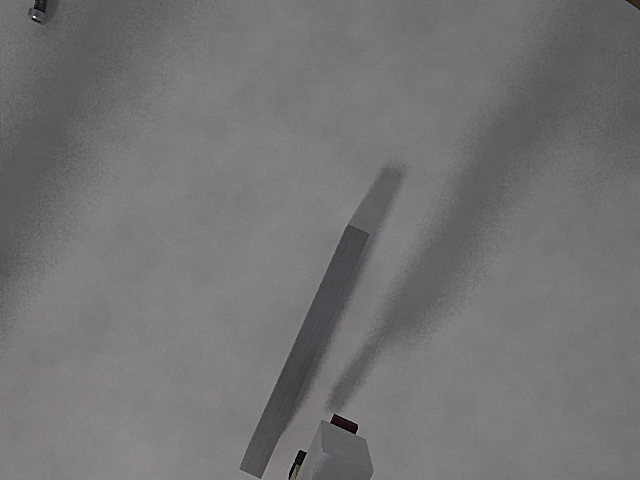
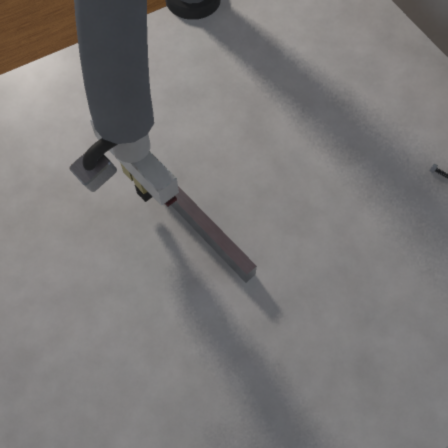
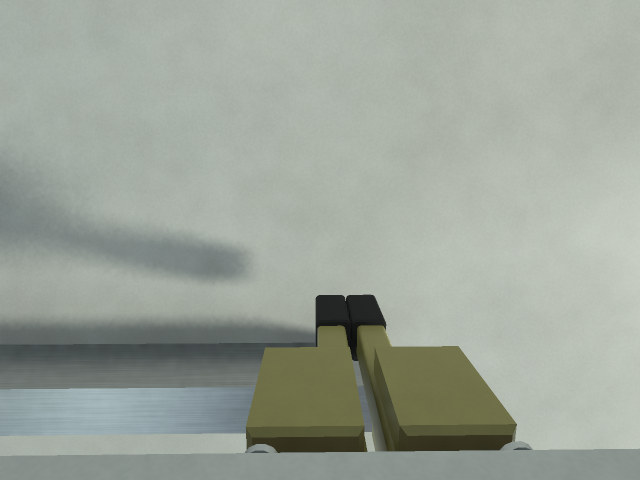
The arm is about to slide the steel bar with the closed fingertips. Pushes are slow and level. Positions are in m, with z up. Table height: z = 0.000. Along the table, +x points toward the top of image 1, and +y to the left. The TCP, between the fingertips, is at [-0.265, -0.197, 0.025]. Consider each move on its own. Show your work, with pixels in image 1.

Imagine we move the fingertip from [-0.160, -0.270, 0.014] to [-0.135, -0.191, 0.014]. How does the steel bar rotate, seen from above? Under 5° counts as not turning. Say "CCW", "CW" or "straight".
Center of mass: [305, 345]
Path: [401, 312] to [295, 279]
Looking along the push, its line passes 0.044 m right of the center of mass.
Pushing on the right turns it counterclockwise.
Answer: CCW

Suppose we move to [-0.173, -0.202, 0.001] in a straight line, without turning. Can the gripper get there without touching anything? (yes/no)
Path of the gripper's tip: [301, 465] to [309, 327]
Height above the table: 0.025 m to 0.001 m
After 0.049 m, a finger hits the steel bar at [296, 397].
Answer: no

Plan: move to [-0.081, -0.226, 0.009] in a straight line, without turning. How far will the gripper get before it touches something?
Path of the gripper's tip: [301, 465] to [341, 207]
Height above the table: 0.025 m to 0.009 m
After 0.065 m, a finger hits the steel bar at [307, 373].
Answer: About 0.065 m
